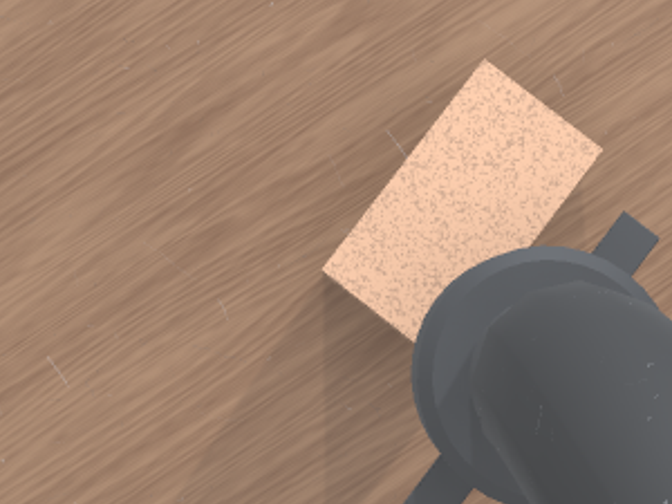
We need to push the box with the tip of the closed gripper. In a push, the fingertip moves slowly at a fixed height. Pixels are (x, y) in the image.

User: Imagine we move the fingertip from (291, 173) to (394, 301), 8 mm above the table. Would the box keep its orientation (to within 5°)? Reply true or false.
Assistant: false

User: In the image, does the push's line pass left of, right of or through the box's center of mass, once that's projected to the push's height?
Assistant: Left of it

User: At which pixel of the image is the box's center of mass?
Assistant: (457, 214)

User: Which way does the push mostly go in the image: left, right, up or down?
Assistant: down
